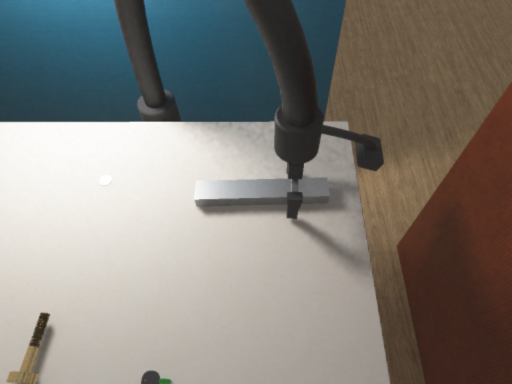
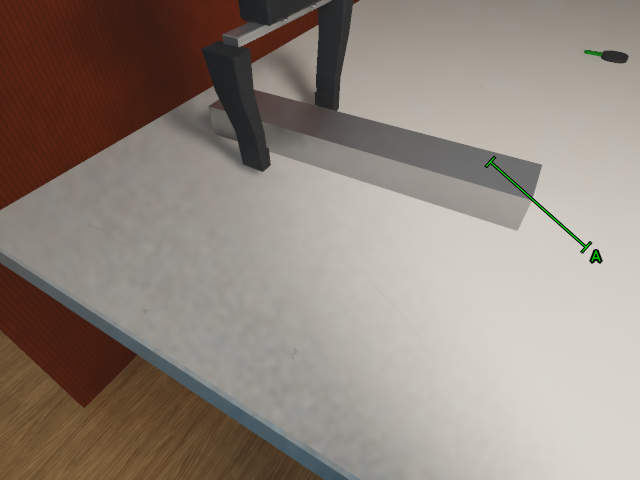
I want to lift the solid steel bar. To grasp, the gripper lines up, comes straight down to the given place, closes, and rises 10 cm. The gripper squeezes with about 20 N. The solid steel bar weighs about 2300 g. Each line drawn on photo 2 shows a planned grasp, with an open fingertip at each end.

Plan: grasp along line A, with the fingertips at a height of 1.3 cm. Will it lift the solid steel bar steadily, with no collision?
No
